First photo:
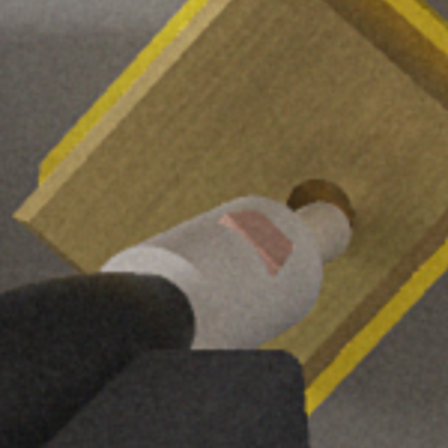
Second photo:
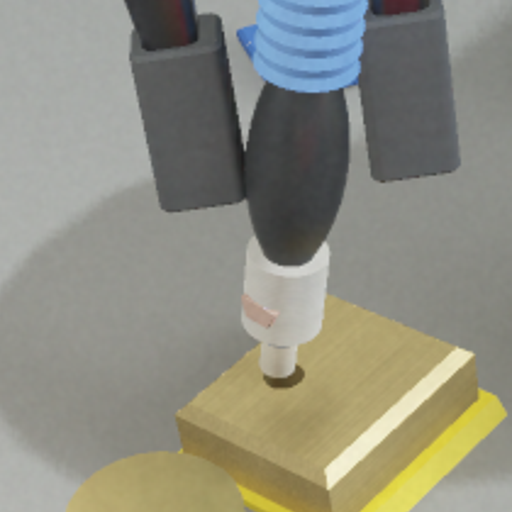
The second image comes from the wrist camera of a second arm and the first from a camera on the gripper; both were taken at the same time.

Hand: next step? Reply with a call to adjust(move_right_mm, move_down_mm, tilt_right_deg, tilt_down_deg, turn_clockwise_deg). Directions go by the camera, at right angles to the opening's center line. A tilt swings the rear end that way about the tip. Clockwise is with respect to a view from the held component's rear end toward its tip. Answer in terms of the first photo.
adjust(-0.7, -1.0, 12, 1, 0)
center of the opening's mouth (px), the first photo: [318, 212]
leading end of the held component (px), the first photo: [325, 230]
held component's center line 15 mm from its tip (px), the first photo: [176, 308]
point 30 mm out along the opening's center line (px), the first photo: [87, 403]
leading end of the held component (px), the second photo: [277, 366]
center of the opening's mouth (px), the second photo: [284, 375]
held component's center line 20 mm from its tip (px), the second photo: [290, 229]
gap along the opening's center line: 1 mm
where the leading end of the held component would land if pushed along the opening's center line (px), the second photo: [278, 370]
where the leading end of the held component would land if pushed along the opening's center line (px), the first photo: [328, 227]
